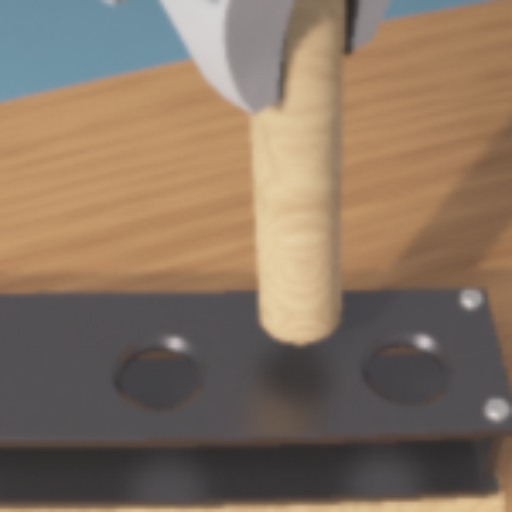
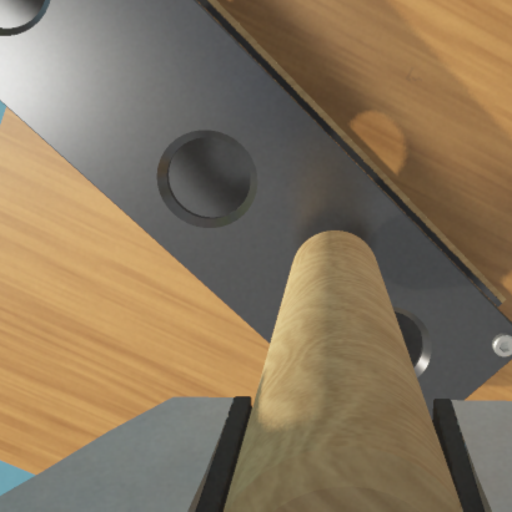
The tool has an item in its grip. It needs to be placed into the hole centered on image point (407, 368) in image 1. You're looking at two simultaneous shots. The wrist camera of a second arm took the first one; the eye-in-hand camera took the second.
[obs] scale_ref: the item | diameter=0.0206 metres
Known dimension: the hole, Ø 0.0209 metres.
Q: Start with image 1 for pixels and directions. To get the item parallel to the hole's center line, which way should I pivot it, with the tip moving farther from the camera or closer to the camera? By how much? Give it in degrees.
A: Farther, 3°
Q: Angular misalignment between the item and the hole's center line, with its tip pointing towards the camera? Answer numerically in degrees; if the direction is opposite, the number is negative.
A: +3
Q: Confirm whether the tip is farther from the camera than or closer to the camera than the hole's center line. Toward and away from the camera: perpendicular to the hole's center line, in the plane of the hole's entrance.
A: Farther
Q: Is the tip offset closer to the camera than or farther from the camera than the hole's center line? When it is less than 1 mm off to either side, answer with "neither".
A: Farther
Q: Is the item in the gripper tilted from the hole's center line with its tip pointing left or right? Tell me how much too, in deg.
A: Right, 5°
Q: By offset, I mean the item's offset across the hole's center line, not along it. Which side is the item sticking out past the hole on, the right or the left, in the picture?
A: left
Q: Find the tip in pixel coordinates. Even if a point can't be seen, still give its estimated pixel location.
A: [300, 319]
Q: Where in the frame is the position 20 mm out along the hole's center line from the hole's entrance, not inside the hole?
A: [417, 317]
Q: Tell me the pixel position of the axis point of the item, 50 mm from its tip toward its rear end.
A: [297, 163]
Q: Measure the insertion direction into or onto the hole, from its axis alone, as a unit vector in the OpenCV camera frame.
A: [-0.11, 0.71, 0.70]
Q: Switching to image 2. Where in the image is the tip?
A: [334, 270]
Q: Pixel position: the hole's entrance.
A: [385, 349]
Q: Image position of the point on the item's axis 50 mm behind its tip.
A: [337, 345]
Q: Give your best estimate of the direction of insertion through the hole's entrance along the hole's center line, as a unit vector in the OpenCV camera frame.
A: [-0.04, -0.23, 0.97]
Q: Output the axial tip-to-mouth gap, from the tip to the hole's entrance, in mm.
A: 10.6 mm
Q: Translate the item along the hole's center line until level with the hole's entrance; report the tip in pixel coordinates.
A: [334, 257]
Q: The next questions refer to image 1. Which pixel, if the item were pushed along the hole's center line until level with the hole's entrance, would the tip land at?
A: [298, 346]
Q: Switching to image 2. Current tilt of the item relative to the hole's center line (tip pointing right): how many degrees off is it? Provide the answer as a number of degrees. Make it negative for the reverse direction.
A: -1
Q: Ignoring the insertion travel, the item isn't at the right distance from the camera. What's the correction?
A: Move it farther from the camera.
